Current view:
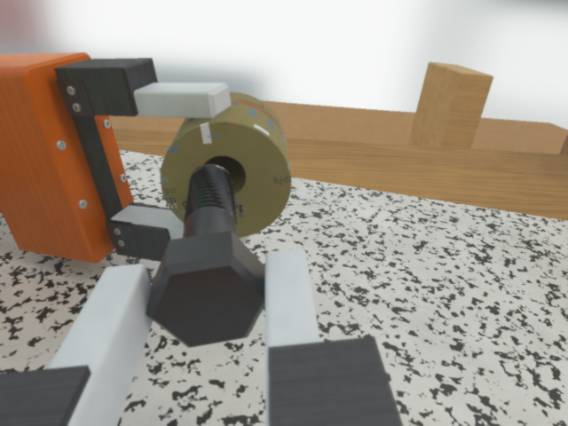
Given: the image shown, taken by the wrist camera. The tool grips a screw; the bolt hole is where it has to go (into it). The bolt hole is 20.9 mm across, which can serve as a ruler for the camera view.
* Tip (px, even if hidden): (211, 183)
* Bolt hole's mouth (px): (223, 176)
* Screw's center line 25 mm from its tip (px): (210, 209)
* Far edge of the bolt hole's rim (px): (218, 196)
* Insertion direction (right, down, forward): [-0.06, -0.48, 0.87]
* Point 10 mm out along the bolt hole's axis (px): (221, 186)
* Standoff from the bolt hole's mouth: 3.4 mm
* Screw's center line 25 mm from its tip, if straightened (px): (204, 209)
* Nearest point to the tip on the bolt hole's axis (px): (222, 179)
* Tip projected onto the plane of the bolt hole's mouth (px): (212, 179)
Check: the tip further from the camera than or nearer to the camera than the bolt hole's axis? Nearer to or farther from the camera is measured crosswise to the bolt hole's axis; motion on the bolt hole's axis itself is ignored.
Further
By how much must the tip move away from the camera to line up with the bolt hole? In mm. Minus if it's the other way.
-2.9
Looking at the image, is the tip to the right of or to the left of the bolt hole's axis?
Left
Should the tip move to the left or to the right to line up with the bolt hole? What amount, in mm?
4.7 mm right
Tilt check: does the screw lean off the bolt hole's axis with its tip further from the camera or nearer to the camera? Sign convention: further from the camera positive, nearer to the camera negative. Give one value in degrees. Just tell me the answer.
2
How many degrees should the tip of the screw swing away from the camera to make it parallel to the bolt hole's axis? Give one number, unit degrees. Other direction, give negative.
-2
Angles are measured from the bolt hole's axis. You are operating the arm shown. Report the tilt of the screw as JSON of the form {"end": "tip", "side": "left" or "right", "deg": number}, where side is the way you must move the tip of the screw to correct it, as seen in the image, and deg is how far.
{"end": "tip", "side": "right", "deg": 5}
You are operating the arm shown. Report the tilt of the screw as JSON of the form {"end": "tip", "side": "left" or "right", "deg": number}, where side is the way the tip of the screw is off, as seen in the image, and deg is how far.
{"end": "tip", "side": "left", "deg": 5}
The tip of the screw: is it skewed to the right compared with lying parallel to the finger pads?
No
